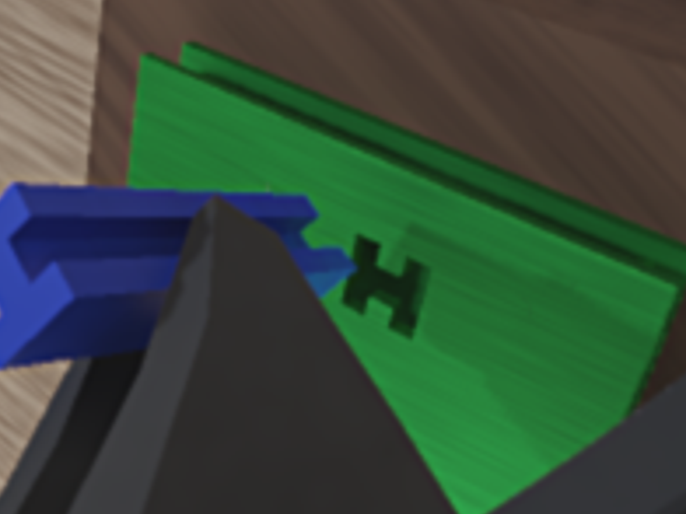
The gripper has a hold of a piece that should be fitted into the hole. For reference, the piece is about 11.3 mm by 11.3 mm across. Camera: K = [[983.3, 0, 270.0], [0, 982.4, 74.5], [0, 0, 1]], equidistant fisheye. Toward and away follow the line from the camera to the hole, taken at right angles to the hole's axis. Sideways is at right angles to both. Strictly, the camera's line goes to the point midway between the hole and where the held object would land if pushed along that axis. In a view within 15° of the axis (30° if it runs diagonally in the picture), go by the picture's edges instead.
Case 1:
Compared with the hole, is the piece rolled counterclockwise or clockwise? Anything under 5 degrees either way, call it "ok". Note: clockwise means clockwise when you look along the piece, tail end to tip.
clockwise

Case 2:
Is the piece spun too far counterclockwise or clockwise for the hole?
Clockwise

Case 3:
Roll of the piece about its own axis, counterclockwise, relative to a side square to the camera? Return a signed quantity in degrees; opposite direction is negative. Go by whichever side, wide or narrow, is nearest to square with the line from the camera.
32

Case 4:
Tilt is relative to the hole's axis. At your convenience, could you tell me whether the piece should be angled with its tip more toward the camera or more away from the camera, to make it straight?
Toward

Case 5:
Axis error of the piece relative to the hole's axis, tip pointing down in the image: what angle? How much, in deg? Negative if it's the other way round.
12

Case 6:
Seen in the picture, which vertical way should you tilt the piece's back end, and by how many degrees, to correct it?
Down, 12°

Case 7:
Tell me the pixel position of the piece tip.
[298, 258]

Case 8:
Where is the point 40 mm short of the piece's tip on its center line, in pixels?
[72, 274]

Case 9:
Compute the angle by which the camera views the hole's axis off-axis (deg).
39 degrees

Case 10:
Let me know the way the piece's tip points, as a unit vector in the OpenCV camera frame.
[0.52, 0.12, 0.85]

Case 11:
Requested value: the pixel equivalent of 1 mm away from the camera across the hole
5.8

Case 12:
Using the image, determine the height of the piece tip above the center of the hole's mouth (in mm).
15.7 mm

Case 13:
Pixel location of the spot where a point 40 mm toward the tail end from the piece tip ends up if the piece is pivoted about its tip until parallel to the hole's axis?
[53, 401]

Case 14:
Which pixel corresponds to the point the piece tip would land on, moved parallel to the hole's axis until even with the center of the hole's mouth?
[365, 217]
